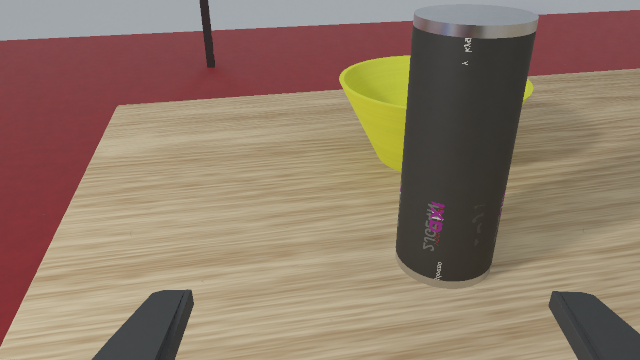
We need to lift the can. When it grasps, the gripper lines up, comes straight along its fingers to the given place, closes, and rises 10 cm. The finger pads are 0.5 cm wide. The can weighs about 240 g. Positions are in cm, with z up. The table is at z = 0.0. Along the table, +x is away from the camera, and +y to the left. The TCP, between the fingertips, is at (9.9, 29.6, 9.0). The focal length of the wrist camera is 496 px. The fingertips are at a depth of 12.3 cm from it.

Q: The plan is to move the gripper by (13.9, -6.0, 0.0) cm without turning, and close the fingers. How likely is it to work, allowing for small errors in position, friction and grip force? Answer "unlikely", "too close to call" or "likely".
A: likely

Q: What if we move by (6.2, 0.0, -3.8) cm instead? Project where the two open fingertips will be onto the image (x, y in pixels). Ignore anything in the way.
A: (240, 263) and (464, 264)

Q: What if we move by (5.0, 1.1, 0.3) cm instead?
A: (193, 189) and (457, 189)

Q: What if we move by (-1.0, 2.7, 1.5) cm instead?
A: (48, 275) and (456, 277)

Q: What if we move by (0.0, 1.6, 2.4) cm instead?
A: (107, 215) and (498, 216)
